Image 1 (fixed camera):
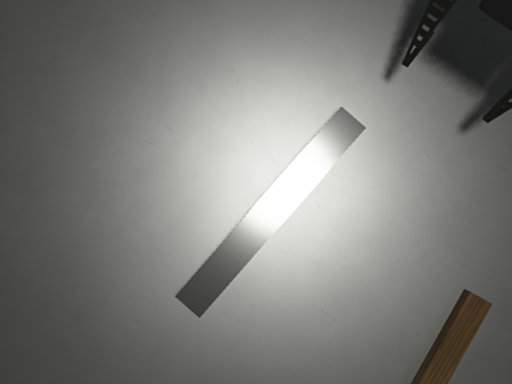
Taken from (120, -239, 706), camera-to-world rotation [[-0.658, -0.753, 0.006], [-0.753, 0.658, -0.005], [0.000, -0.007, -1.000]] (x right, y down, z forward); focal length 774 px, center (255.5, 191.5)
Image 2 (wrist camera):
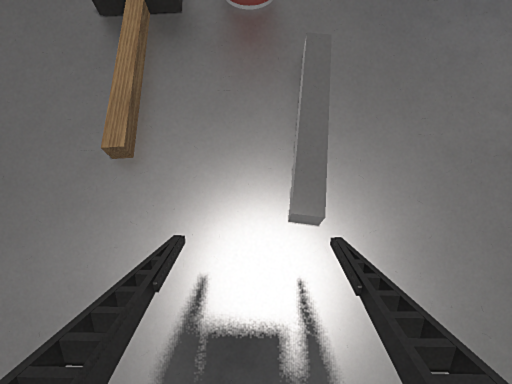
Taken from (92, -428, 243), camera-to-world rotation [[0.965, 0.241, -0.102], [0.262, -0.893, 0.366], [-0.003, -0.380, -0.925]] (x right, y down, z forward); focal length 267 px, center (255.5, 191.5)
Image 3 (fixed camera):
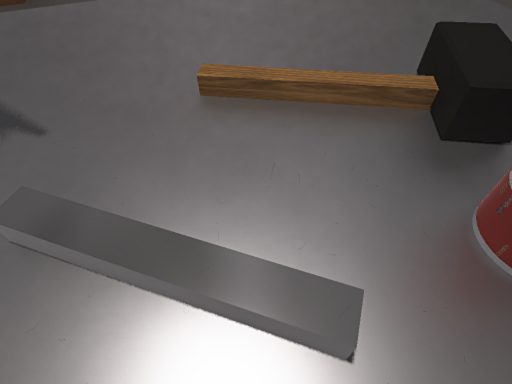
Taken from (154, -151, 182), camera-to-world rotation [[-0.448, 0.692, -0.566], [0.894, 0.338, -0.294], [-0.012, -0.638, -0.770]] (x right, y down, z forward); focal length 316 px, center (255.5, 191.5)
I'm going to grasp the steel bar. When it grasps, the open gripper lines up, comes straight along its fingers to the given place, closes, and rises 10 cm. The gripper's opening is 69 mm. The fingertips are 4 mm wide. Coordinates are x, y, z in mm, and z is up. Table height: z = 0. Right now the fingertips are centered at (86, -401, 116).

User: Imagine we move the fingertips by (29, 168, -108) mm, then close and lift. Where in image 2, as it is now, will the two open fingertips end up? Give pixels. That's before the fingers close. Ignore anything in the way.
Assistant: (291, 117) and (356, 118)

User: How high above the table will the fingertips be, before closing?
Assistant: 8 mm

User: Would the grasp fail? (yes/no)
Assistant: no
